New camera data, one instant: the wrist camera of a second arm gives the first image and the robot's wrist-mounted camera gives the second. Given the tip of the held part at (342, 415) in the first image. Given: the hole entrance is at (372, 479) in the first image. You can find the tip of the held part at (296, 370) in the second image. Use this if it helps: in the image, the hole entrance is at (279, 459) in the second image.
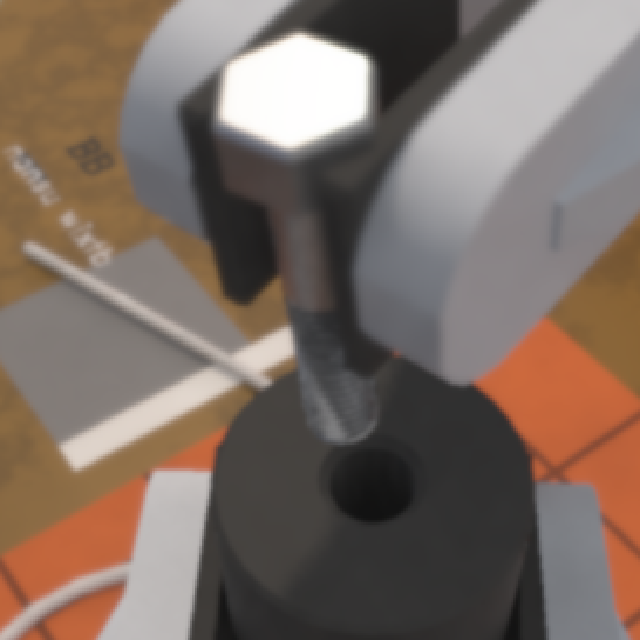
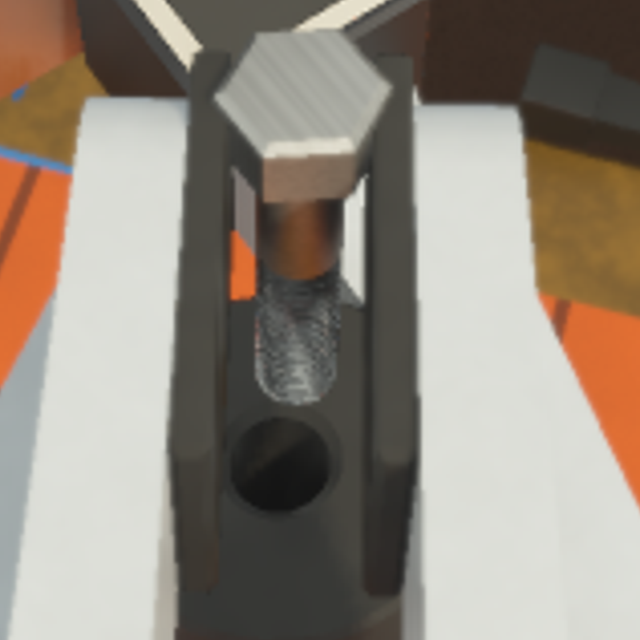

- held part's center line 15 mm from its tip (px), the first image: (314, 227)
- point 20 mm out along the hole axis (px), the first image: (379, 254)
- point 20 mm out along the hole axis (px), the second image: (252, 263)
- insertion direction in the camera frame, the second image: [0.05, 0.60, 0.80]
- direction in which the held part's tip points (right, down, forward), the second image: [-0.01, 0.63, 0.77]
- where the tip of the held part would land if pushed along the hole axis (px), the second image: (303, 435)
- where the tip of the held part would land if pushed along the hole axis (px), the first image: (343, 483)
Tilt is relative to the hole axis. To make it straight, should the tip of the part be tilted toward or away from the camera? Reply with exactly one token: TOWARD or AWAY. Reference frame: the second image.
AWAY
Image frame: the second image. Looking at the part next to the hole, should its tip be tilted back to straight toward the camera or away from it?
Its tip should be tilted back away from the camera.
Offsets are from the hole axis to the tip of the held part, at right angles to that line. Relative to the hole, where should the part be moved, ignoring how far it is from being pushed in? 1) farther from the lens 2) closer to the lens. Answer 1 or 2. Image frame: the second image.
2
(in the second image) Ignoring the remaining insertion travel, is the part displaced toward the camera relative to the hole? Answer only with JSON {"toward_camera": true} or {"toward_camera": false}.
{"toward_camera": false}
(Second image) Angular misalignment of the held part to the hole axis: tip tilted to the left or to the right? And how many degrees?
3.9 degrees left
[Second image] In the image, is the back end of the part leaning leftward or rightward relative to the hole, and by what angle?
Rightward, 3.9°
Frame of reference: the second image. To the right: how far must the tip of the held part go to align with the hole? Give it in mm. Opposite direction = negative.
-1.4
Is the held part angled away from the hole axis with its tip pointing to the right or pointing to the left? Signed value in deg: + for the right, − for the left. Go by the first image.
+4.5
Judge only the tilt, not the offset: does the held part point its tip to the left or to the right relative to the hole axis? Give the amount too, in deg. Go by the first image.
4.5 degrees right
